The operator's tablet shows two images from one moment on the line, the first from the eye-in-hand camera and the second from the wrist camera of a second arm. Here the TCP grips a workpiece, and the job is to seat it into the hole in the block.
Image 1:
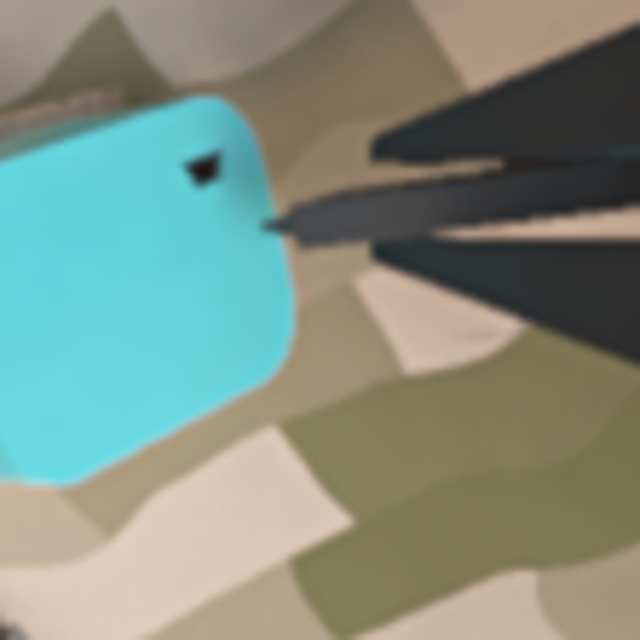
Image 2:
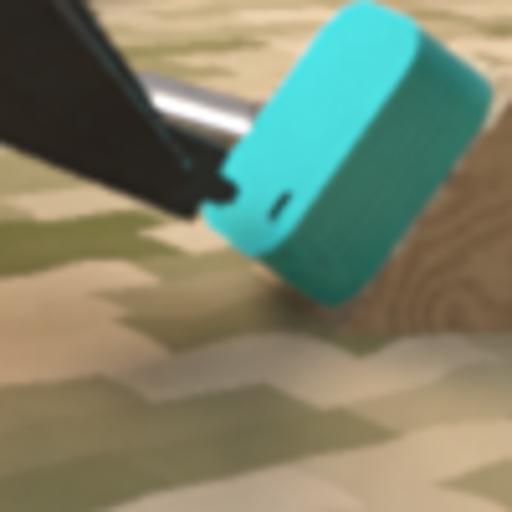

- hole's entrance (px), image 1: (205, 170)
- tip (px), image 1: (264, 226)
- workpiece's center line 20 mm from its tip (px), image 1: (489, 196)
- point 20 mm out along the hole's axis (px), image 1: (404, 144)
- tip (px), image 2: (236, 196)
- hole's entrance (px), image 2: (279, 205)
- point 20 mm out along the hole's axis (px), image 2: (182, 138)
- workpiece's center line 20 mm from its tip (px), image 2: (128, 150)
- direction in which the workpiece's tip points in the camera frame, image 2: [0.87, 0.35, 0.34]
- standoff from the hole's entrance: 3.1 mm
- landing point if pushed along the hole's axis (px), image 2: (251, 206)
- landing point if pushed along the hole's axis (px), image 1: (236, 229)
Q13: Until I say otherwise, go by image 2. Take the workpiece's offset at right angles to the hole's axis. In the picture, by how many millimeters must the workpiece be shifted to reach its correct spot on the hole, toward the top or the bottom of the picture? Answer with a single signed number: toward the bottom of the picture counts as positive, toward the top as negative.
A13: -2.5 mm
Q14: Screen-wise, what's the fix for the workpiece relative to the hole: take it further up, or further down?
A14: Take it further up on the screen.
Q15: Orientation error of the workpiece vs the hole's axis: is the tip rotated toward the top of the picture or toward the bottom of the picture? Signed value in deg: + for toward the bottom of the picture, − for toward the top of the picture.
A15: -10.3
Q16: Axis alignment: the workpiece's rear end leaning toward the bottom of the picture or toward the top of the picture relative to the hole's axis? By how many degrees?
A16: 10.3 degrees down
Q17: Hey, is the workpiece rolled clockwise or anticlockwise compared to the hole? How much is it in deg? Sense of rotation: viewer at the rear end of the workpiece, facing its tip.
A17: Can't tell exactly from this view: somewhere between 28.0 degrees clockwise and 7.0 degrees anticlockwise. I'd look again from closer, or from another side.
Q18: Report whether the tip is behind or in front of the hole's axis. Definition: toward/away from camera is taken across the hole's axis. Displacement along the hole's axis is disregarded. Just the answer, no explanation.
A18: behind
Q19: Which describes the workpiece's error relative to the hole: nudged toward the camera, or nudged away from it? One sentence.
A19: It's nudged away from the camera.
